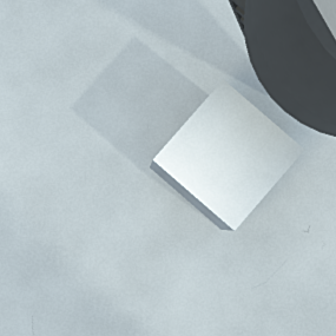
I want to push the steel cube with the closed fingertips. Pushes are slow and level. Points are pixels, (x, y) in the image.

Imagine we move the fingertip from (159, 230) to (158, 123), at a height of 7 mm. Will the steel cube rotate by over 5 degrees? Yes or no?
Yes
